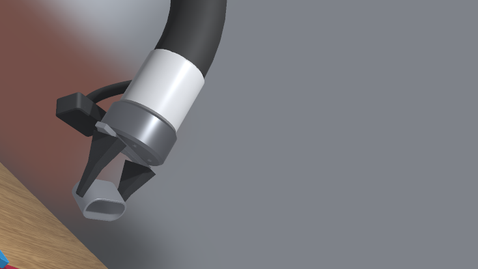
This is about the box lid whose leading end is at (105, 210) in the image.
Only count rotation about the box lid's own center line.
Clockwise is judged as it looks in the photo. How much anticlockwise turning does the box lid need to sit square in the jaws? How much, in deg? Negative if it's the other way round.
-24
